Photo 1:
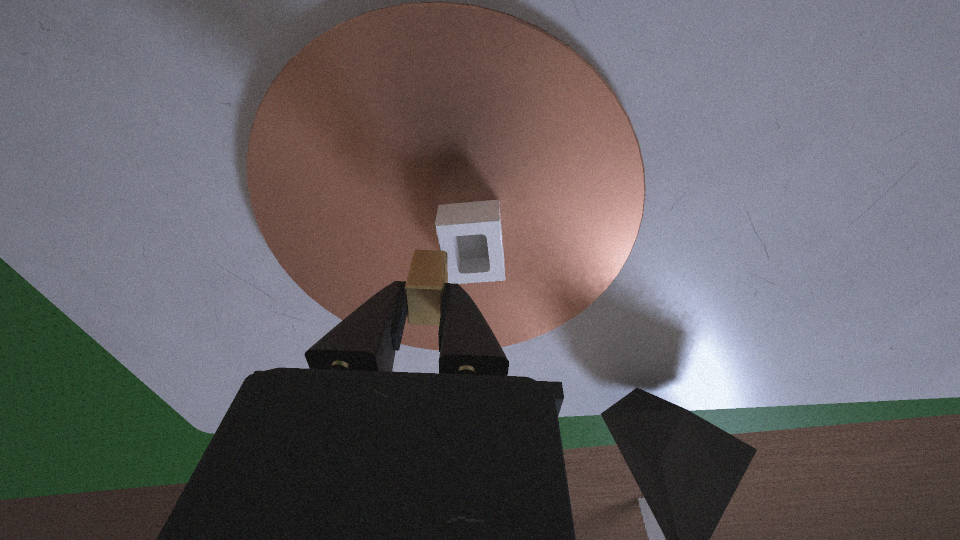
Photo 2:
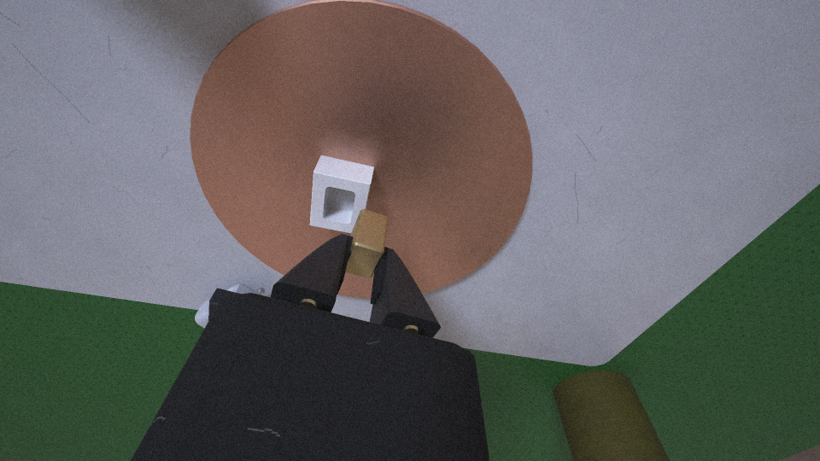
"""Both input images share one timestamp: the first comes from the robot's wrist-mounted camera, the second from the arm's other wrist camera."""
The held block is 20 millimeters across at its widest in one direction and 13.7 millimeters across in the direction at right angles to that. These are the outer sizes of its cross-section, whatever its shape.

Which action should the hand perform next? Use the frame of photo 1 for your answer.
Swing the held block's rear end 2° further from the camera, pivoting on its leading end. Twist it 9° anticlockwise, as seen from its rear end. Shift the held block 16.4 mm to the right and 2.7 mm nearer to the camera. Then push it straight in.

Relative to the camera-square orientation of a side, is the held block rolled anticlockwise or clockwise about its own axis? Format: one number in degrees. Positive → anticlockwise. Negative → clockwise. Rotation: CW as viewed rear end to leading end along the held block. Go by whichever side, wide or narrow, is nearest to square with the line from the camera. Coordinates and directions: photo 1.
10

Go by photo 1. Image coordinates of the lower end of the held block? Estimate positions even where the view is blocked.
(431, 268)

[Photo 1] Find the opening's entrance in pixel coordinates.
(471, 254)

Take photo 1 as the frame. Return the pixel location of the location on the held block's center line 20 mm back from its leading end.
(425, 300)

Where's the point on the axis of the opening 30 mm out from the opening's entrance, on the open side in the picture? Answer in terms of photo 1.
(469, 303)

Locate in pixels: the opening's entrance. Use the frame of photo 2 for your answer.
(338, 206)

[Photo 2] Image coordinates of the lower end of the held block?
(369, 226)

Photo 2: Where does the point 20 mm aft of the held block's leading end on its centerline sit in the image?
(363, 256)

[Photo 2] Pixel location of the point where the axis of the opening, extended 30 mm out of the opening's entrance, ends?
(326, 247)

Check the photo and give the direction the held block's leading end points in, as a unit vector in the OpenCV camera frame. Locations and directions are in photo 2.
[0.03, -0.67, 0.74]

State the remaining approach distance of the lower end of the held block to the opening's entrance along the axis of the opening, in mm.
9.2 mm

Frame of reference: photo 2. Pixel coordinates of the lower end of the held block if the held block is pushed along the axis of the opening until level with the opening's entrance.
(371, 214)

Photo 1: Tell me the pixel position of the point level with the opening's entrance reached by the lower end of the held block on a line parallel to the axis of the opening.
(433, 255)

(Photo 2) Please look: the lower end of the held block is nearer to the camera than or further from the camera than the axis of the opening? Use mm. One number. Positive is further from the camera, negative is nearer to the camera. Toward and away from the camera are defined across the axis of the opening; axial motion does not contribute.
0.6
